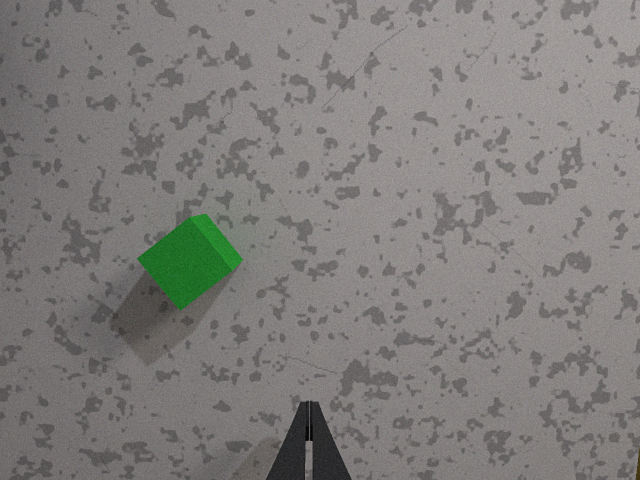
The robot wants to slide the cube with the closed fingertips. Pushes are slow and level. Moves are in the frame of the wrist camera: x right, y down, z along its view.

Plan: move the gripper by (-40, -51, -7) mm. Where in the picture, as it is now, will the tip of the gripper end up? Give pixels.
(202, 280)

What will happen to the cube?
It slides along with almost no turn.

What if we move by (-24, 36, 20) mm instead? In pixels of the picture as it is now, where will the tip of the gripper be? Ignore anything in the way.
(255, 470)

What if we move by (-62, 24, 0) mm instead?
(153, 467)
